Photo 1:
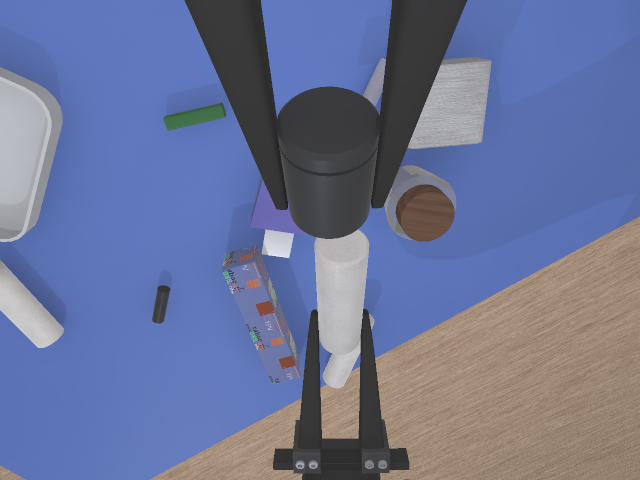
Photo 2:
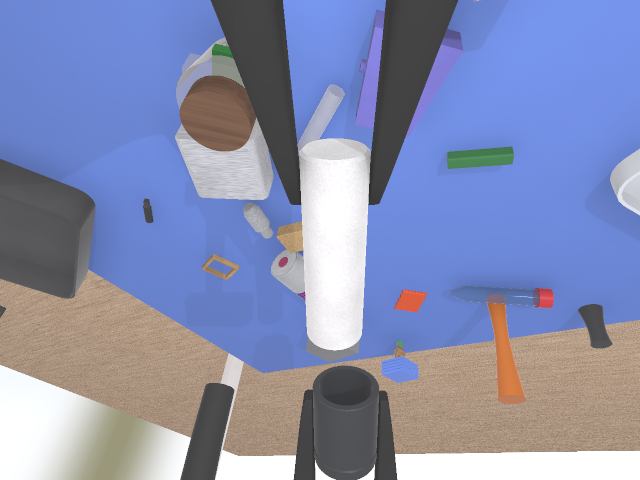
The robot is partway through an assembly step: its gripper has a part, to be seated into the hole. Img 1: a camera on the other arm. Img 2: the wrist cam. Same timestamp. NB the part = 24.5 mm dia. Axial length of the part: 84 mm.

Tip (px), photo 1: [341, 243]
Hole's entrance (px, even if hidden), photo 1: [329, 205]
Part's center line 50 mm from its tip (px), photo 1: [340, 304]
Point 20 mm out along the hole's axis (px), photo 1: [329, 232]
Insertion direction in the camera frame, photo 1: [-0.03, -0.52, -0.85]
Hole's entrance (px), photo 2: [345, 386]
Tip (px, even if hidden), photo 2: [334, 331]
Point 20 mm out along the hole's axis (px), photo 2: [346, 350]
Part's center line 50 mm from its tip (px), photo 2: [334, 234]
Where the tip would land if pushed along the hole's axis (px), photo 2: [334, 385]
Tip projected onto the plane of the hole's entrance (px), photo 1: [343, 203]

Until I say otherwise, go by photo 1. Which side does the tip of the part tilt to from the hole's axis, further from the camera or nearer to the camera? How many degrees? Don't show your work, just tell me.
Further, 10 degrees

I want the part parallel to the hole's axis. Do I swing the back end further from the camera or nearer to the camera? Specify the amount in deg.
Further, 10 degrees

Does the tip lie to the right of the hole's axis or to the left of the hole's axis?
Right

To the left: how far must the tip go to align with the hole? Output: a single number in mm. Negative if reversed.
+5

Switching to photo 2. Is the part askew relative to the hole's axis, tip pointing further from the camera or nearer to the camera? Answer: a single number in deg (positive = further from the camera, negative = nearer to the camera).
+10

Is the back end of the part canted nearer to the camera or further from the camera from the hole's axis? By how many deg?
Nearer, 10 degrees

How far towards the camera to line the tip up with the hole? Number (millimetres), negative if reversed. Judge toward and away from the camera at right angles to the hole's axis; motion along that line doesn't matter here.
0

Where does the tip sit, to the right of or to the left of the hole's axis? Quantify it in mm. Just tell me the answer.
Left, 5 mm
